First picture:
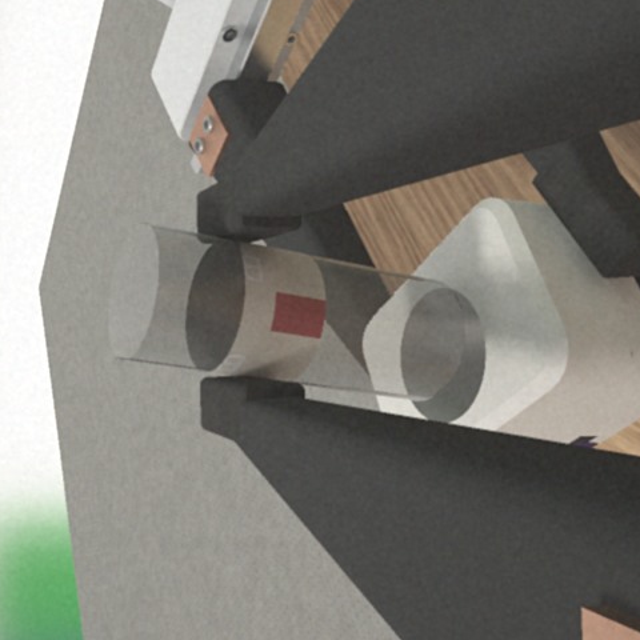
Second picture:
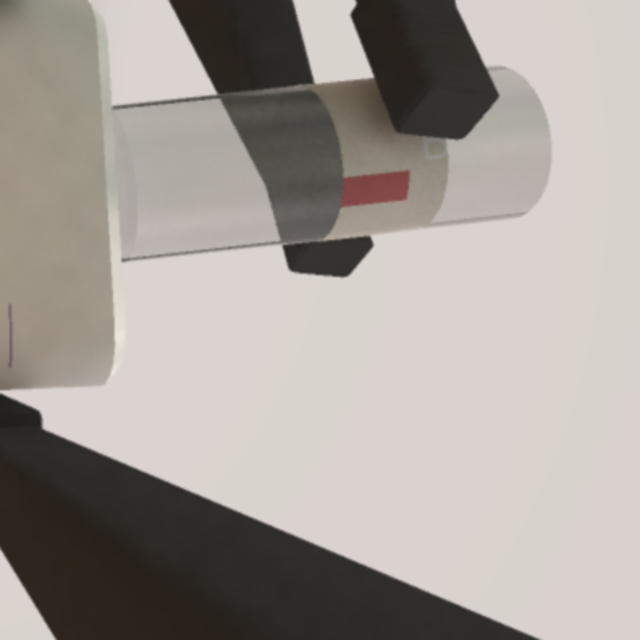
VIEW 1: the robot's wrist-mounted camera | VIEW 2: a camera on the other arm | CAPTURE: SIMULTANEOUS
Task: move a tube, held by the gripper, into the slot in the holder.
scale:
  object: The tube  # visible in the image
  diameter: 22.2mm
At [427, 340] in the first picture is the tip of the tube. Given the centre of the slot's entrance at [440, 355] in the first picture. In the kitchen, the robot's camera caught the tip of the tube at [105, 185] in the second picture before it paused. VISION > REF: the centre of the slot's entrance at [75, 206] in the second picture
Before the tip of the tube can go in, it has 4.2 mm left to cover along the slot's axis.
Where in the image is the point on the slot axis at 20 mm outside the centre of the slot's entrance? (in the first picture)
[346, 351]
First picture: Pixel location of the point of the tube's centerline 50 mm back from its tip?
[176, 298]
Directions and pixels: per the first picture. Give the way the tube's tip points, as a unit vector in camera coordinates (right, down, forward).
[0.92, 0.15, 0.36]
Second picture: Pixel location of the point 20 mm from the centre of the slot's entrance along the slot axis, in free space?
[210, 204]
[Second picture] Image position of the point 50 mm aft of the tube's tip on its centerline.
[446, 148]
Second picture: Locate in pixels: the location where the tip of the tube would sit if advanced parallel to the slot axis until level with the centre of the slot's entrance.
[76, 185]
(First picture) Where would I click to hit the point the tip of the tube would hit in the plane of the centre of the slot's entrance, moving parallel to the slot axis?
[446, 341]
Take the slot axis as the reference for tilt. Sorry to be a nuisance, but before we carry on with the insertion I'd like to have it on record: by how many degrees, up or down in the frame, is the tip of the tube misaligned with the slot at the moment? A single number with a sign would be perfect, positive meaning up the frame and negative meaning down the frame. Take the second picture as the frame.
-5°
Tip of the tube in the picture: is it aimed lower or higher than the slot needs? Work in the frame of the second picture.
lower
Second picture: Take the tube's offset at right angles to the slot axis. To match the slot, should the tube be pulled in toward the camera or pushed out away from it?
Pushed out
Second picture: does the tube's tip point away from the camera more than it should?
yes
